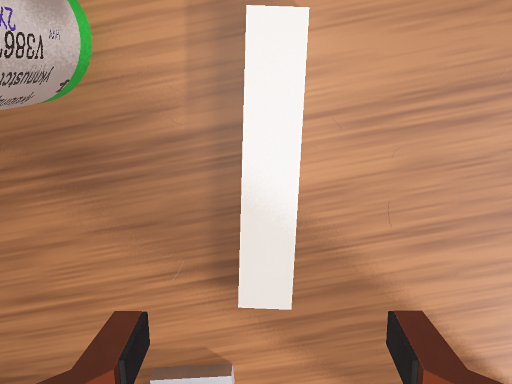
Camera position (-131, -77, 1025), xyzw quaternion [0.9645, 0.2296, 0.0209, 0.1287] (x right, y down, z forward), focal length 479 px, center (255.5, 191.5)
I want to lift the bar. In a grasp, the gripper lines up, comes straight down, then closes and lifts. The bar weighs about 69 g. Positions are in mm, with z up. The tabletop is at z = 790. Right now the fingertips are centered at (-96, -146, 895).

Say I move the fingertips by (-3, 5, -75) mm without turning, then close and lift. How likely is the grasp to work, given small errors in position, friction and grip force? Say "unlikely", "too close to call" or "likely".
unlikely
